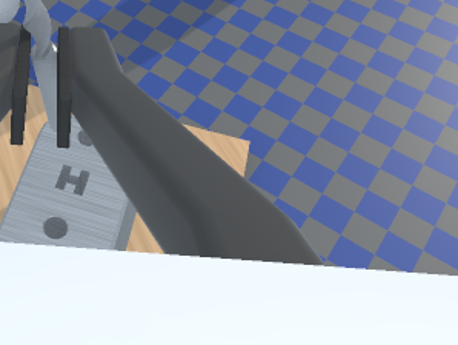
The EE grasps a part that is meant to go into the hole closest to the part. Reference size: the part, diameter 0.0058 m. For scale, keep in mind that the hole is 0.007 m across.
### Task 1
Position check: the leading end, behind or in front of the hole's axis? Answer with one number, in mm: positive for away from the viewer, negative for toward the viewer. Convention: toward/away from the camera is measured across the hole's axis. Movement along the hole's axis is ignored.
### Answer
0.6

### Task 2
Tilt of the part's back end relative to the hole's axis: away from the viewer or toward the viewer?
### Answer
Toward

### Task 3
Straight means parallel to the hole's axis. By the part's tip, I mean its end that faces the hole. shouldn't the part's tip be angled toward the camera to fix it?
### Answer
yes

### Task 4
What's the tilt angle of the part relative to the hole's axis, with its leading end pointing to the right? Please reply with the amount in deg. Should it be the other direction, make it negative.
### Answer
6

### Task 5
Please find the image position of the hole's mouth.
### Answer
(55, 227)

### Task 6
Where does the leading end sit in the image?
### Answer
(60, 123)

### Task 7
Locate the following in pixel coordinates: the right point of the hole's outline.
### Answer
(67, 227)

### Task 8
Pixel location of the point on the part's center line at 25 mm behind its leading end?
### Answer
(48, 72)

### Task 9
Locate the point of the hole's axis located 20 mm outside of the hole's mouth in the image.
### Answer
(53, 186)

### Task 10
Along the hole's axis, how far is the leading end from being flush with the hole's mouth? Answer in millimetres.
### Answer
46.0 mm

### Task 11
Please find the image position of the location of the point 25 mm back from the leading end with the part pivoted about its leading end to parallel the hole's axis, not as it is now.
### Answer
(58, 54)

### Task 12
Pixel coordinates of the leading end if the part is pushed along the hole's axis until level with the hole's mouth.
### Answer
(63, 225)
